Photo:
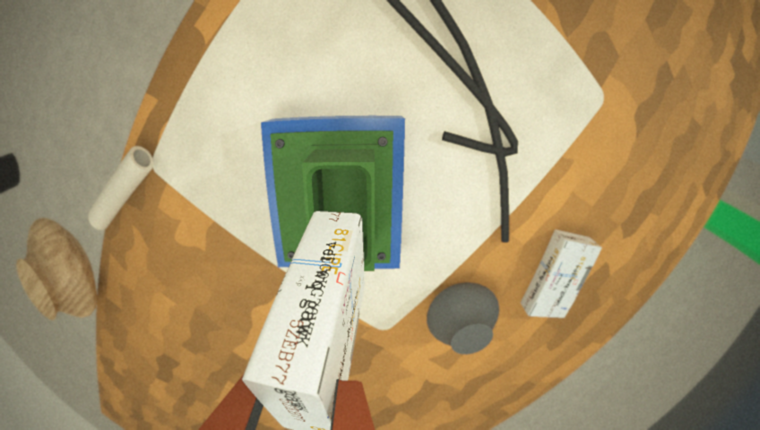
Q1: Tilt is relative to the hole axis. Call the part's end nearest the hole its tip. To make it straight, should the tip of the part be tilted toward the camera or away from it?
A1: The tip should be tilted 13° away from the camera.
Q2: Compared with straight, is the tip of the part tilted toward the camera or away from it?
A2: The tip is tilted 13° toward the camera.
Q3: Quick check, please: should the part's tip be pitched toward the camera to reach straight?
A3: No
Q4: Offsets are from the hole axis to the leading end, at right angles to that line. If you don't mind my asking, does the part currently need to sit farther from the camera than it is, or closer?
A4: closer
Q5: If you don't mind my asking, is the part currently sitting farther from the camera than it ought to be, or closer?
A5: farther
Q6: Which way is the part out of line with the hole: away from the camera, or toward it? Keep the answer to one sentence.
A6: It is out of line away from the camera.
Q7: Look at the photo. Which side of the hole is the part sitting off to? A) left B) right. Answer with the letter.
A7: B
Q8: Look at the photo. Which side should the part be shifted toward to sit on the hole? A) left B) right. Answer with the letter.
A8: A
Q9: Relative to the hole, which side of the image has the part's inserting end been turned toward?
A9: Right
